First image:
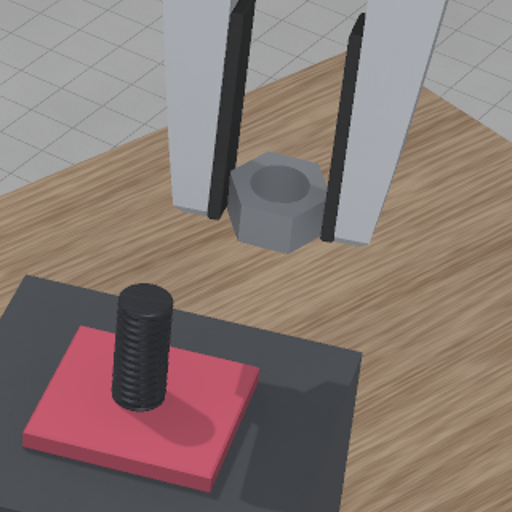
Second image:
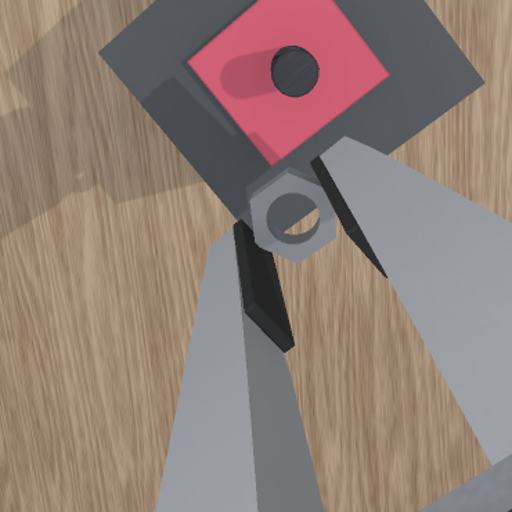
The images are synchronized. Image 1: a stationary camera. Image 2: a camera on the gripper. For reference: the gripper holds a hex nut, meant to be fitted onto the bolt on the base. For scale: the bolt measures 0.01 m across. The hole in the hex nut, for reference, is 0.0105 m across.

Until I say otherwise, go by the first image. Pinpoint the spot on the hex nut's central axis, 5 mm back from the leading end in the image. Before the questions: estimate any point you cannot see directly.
(278, 199)
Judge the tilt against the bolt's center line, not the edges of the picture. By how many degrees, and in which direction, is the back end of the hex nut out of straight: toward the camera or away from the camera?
5°, toward the camera
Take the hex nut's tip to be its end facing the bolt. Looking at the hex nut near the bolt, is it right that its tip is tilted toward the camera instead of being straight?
No
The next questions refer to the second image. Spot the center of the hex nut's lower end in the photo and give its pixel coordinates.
(294, 210)
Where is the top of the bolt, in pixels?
(295, 73)
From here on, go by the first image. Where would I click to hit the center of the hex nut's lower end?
(275, 221)
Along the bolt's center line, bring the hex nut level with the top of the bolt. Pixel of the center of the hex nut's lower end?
(272, 252)
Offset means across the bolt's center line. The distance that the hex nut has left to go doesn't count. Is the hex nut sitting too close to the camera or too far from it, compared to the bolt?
Too far
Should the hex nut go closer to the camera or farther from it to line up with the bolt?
Closer
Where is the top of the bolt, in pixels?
(145, 298)
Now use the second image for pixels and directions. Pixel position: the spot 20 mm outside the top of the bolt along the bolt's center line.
(300, 81)
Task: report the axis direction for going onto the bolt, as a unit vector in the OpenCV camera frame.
[0.13, -0.28, 0.95]
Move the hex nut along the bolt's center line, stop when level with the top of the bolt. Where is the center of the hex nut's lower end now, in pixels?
(292, 202)
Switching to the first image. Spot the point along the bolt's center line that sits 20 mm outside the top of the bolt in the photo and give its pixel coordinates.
(153, 204)
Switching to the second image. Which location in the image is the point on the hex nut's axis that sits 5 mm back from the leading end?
(293, 215)
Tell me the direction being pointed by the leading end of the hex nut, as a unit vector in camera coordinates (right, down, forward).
[0.19, -0.23, 0.95]
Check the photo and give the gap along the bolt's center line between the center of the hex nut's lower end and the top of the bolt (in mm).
6.8 mm
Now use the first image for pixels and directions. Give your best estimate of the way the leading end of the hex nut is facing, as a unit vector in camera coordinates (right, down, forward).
[-0.03, 0.71, 0.70]
